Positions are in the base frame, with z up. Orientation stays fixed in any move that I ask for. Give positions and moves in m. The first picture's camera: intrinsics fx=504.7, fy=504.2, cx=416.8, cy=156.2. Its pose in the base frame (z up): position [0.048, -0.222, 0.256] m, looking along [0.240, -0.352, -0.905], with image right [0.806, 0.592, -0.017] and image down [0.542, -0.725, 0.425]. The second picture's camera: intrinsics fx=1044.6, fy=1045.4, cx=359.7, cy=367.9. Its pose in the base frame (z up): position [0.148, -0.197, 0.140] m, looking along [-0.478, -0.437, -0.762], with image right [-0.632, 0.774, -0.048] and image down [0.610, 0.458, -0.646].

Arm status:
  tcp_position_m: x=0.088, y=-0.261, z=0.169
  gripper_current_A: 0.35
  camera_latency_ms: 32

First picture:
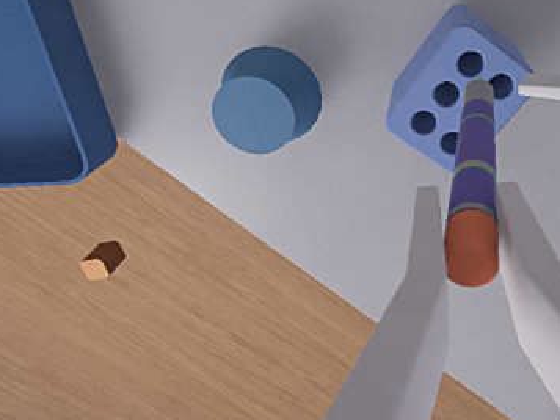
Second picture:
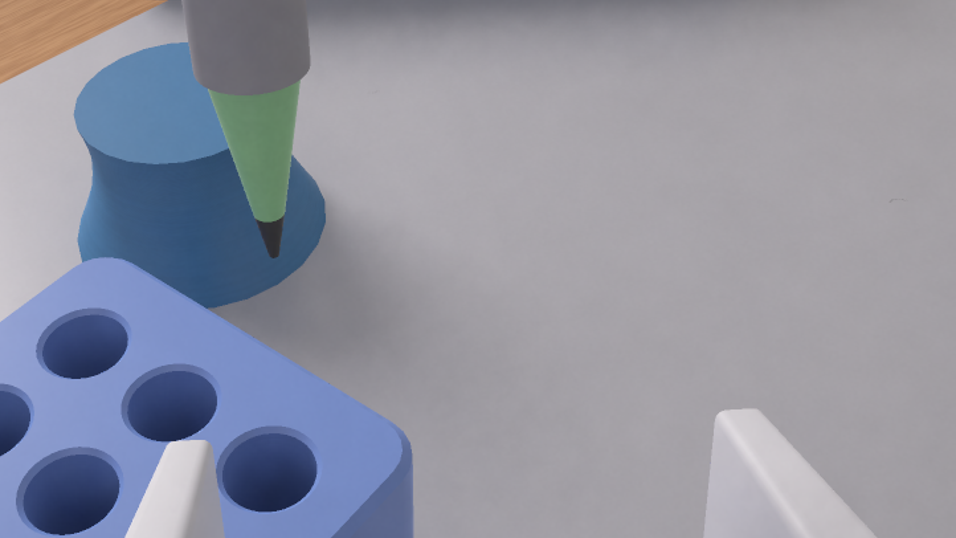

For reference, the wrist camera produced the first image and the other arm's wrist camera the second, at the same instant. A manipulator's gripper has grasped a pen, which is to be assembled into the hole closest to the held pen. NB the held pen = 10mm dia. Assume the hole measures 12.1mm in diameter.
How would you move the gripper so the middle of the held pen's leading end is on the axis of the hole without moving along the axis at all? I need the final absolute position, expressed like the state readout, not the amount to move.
x=0.091, y=-0.265, z=0.169
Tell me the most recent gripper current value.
0.35 A
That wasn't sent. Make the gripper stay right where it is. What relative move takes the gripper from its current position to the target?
x=0.000, y=0.000, z=0.000
